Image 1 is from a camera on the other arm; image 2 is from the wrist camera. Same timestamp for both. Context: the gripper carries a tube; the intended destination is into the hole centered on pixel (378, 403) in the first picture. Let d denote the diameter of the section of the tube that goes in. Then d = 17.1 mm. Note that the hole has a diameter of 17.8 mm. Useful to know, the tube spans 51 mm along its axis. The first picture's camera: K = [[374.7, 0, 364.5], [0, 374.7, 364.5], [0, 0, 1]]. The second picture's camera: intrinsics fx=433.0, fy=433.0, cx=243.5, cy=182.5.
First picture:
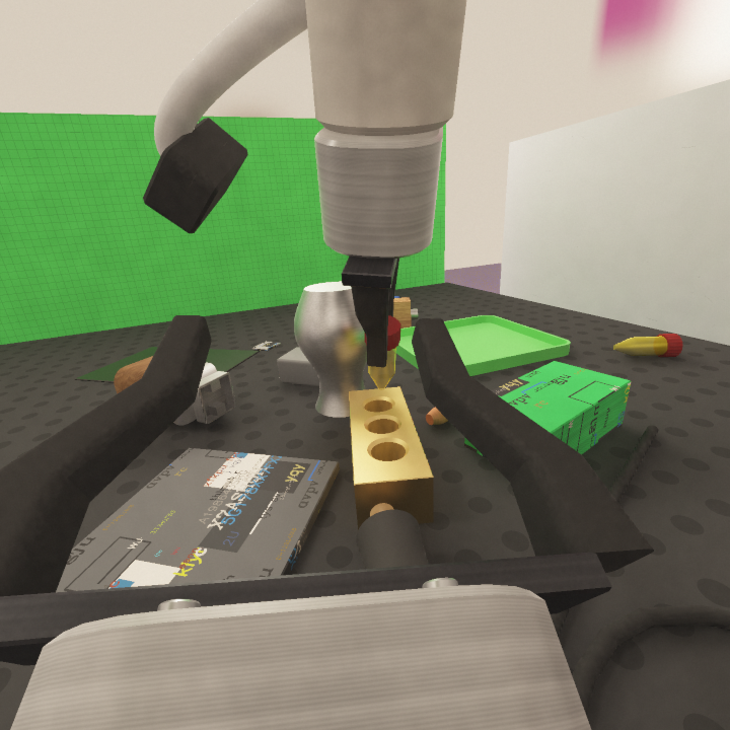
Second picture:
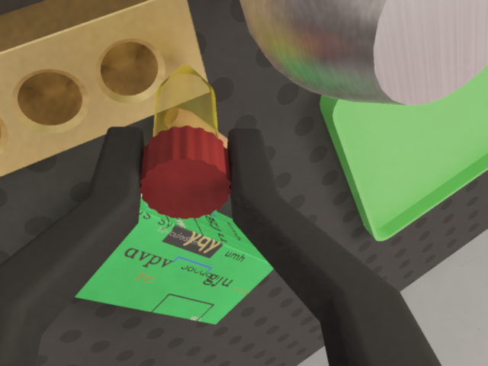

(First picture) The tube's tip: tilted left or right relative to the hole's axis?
Left
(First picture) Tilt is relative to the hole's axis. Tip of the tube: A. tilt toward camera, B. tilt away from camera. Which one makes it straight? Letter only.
A
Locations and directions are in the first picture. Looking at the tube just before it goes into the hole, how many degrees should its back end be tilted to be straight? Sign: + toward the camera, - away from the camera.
-20°
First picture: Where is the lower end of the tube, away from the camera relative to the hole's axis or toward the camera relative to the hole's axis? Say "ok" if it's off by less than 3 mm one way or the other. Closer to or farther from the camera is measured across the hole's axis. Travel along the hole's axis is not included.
Away
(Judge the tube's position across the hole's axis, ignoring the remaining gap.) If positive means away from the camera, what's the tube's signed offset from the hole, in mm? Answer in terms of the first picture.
+16.0 mm
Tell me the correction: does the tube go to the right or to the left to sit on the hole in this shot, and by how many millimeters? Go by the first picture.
To the left, 2.6 millimeters
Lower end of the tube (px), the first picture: [381, 387]
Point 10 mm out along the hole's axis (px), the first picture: [377, 389]
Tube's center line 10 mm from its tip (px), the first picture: [381, 377]
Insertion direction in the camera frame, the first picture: [0.07, 0.93, 0.36]
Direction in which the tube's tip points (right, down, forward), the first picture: [0.02, 0.75, 0.66]
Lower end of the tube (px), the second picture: [185, 69]
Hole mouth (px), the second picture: [131, 72]
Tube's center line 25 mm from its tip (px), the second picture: [185, 120]
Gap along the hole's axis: 3.5 mm
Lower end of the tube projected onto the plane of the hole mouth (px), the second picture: [182, 65]
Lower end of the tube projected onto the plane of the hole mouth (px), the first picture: [381, 392]
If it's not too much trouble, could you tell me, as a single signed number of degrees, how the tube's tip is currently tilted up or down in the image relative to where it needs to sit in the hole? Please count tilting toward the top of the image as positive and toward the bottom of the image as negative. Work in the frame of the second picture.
+5°
